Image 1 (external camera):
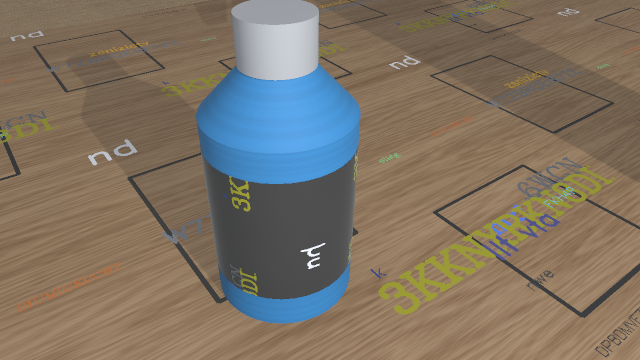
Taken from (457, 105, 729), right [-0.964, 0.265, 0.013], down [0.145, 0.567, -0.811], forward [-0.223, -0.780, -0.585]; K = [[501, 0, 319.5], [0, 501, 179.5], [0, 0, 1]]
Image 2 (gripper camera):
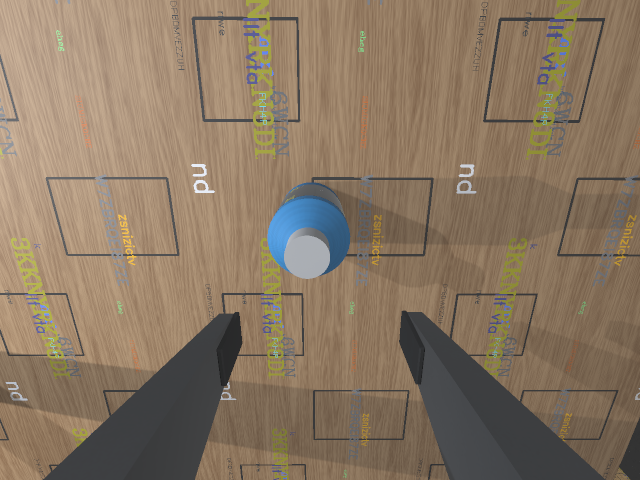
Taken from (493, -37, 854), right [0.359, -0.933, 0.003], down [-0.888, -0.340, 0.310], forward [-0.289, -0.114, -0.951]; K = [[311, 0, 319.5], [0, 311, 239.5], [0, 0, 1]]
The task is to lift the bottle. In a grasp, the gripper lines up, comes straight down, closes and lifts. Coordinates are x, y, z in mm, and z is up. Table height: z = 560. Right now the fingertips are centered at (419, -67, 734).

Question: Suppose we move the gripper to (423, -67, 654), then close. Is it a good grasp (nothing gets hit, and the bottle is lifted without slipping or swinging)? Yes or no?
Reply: Yes
